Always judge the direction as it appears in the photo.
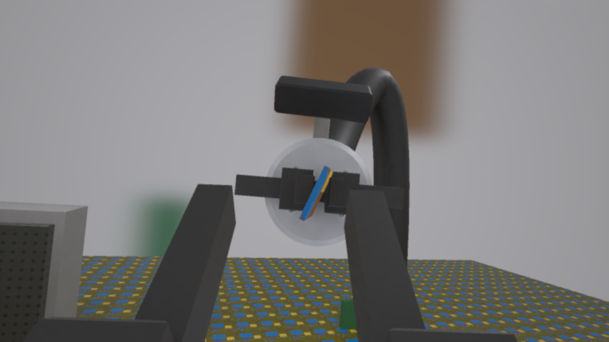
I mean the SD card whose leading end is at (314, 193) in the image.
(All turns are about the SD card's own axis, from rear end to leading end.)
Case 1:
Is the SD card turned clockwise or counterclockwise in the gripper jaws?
clockwise
